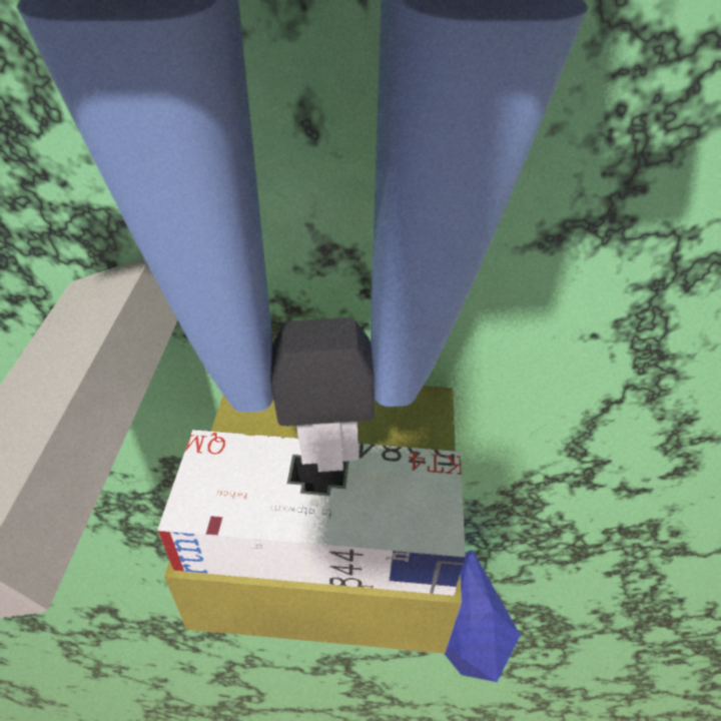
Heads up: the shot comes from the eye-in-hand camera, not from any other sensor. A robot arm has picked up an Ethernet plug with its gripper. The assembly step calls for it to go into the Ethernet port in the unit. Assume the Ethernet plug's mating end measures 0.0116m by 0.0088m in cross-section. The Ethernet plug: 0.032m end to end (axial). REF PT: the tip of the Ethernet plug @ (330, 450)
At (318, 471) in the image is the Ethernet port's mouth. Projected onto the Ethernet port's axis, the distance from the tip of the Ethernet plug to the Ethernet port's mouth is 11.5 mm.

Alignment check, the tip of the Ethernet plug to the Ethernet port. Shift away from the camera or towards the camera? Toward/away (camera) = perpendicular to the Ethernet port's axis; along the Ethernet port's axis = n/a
Away
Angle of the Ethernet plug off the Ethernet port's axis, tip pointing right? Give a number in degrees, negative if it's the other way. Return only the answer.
2.9
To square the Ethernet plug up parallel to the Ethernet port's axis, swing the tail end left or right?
Right
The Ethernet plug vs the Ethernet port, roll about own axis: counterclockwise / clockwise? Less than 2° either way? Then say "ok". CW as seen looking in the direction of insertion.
Counterclockwise
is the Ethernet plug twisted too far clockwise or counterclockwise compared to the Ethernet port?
counterclockwise
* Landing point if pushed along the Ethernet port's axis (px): (330, 481)
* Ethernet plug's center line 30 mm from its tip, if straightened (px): (328, 346)
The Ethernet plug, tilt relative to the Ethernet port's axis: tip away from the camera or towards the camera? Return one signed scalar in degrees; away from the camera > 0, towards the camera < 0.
-1.1
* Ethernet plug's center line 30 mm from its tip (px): (320, 344)
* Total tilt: 3.1°
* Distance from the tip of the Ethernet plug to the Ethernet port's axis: 3.9 mm
